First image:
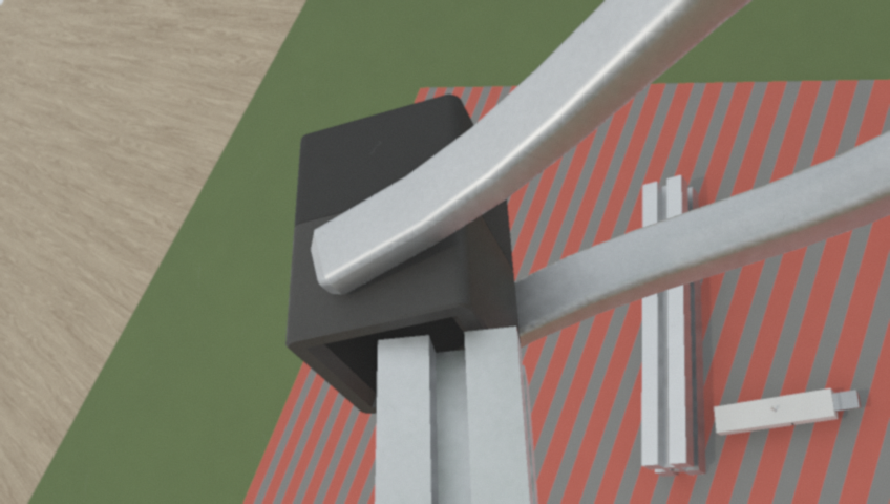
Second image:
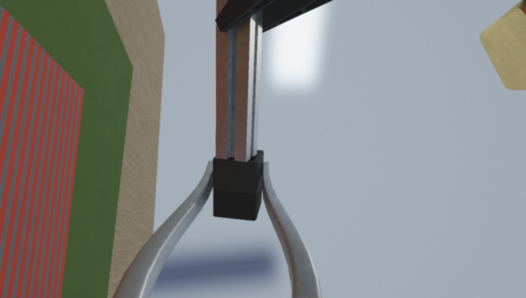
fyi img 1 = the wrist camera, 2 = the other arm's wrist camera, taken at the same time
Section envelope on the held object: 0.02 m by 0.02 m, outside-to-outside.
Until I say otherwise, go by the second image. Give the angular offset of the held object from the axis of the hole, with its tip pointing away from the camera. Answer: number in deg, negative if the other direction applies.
-1
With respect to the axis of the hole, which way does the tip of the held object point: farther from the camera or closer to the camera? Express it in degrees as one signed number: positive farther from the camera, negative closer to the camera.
-1
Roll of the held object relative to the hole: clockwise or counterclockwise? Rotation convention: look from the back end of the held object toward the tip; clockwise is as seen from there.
Clockwise
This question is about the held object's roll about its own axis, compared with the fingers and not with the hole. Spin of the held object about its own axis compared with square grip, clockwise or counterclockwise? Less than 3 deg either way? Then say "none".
Counterclockwise
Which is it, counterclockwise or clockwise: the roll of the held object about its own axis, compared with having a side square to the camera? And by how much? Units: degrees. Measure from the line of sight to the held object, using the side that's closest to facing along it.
Clockwise, 23 deg
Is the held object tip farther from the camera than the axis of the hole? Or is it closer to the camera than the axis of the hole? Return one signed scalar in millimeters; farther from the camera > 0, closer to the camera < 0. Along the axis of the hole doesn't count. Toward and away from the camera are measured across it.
-7
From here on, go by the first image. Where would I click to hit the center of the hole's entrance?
(410, 366)
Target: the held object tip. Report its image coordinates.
(457, 364)
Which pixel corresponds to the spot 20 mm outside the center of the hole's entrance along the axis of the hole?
(412, 493)
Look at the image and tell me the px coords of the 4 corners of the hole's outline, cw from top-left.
(320, 350), (450, 323), (493, 380), (376, 402)
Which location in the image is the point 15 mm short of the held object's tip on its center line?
(460, 459)
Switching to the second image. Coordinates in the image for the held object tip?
(237, 155)
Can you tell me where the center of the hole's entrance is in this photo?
(239, 154)
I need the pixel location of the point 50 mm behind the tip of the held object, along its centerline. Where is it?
(238, 74)
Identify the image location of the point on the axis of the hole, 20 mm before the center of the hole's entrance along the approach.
(240, 124)
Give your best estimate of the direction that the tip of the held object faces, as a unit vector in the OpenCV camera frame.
[-0.05, 0.97, 0.25]
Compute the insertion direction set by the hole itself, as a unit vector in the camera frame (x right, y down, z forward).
[-0.05, 0.96, 0.26]
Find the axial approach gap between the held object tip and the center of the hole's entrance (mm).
1 mm
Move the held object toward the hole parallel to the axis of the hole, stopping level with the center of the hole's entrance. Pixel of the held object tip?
(237, 157)
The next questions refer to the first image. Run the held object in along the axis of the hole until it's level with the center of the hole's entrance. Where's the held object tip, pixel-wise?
(457, 357)
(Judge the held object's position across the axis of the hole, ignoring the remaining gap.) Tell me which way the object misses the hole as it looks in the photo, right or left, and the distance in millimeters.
Right, 7 millimeters
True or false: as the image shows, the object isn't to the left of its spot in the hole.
True
